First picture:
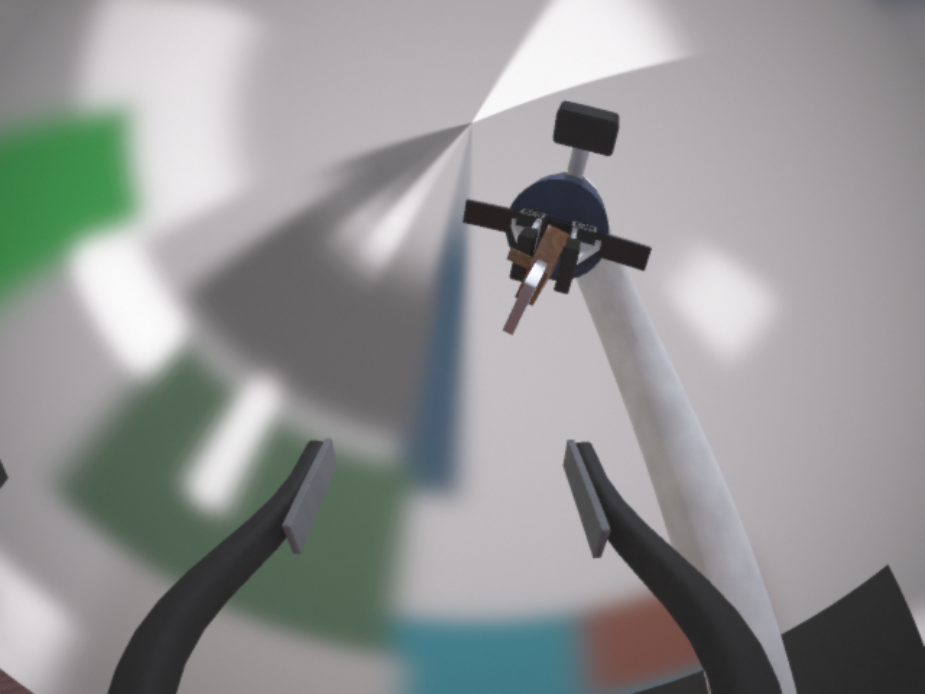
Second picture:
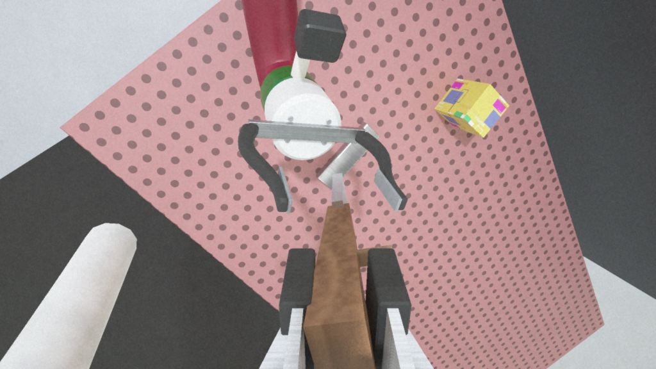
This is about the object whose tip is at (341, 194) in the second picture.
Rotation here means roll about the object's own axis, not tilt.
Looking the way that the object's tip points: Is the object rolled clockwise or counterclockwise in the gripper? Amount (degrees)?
counterclockwise, 10.9°
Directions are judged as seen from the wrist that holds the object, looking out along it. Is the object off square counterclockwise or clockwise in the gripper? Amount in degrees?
counterclockwise, 10.9°
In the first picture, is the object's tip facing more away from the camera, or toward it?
toward
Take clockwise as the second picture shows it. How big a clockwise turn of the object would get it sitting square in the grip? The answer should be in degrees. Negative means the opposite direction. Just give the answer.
+10.9
